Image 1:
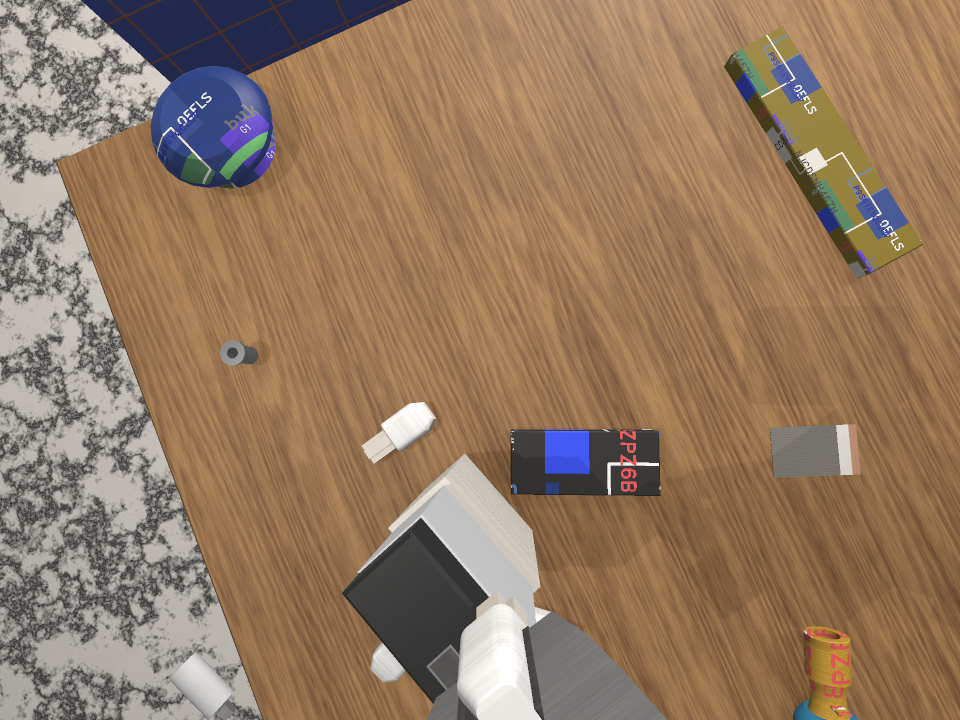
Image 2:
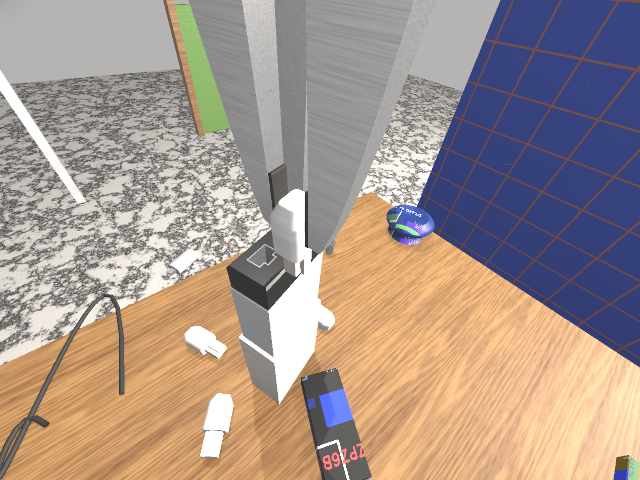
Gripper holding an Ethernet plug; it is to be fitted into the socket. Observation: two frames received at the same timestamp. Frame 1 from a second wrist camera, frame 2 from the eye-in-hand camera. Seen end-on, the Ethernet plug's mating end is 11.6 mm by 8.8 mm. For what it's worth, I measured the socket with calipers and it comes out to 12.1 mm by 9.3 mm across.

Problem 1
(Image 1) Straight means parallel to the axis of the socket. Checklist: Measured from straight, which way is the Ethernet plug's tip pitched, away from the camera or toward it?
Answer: The tip is pitched 3° toward the camera.
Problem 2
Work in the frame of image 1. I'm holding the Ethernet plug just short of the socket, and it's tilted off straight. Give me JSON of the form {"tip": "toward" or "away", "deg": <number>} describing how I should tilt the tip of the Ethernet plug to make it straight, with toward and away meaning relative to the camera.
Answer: {"tip": "away", "deg": 3}
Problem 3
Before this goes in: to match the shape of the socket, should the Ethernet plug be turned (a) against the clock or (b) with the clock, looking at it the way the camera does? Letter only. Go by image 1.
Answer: a
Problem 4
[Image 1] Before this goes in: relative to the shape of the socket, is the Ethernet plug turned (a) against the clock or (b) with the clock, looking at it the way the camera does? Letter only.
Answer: b
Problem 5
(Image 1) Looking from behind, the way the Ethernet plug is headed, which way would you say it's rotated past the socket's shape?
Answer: Clockwise.
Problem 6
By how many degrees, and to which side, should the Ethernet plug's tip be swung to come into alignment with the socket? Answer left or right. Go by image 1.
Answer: 4 degrees, right
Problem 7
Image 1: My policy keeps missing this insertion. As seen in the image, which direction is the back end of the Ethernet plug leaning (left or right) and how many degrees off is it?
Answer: Right, 4 degrees
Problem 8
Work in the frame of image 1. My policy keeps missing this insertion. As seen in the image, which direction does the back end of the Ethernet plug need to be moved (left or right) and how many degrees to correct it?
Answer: Left, 4 degrees
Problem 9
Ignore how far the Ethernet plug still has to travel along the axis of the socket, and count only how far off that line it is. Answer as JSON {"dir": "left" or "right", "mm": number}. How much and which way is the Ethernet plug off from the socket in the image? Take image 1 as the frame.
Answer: {"dir": "right", "mm": 9.2}
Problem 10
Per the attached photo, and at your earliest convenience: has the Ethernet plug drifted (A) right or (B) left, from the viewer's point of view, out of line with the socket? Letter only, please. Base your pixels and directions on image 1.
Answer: A
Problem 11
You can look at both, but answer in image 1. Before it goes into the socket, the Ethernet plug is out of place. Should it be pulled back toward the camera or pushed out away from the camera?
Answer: Pushed out
